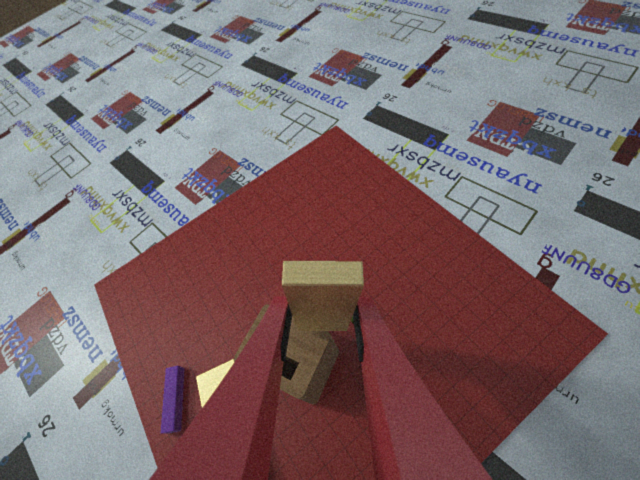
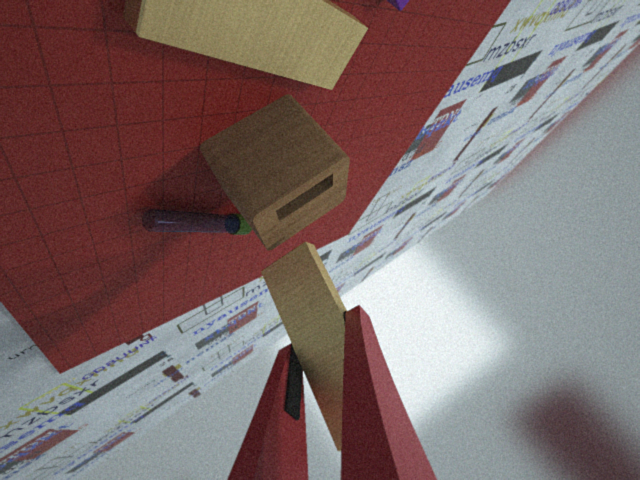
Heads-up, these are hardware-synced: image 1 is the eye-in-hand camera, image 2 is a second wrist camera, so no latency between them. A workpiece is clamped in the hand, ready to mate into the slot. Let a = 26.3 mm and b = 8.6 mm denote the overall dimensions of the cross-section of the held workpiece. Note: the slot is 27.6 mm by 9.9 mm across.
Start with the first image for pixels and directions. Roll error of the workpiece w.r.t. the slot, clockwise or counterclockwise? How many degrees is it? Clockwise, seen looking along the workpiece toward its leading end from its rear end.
Counterclockwise, 25°
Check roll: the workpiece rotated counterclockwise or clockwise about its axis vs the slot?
Counterclockwise
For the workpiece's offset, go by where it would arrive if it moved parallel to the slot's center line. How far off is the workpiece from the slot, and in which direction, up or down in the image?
17.4 mm up
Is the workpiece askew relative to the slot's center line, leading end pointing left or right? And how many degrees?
Left, 10°
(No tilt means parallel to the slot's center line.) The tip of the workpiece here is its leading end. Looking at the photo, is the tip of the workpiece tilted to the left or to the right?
To the left.
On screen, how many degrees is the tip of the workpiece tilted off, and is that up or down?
5°, up
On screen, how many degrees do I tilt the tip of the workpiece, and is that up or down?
5°, down
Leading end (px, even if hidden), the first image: [322, 323]
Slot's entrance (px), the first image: [273, 360]
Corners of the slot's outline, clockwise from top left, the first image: [257, 341], [299, 362], [290, 380], [248, 358]
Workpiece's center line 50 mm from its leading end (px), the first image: [322, 298]
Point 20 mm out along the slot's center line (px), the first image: [261, 352]
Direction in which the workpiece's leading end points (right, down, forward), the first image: [0.00, 0.43, 0.90]
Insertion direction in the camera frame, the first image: [0.17, 0.50, 0.85]
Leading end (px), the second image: [286, 257]
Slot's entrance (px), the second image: [305, 197]
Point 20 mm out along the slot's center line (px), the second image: [336, 234]
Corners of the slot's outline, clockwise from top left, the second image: [275, 210], [333, 173], [332, 186], [279, 221]
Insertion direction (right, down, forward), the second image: [-0.60, -0.74, 0.30]
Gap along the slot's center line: 6.5 mm
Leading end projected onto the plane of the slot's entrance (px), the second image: [279, 246]
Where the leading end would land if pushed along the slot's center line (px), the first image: [324, 326]
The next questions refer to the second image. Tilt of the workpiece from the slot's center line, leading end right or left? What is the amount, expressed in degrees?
Right, 11°
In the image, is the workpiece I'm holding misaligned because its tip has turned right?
Yes
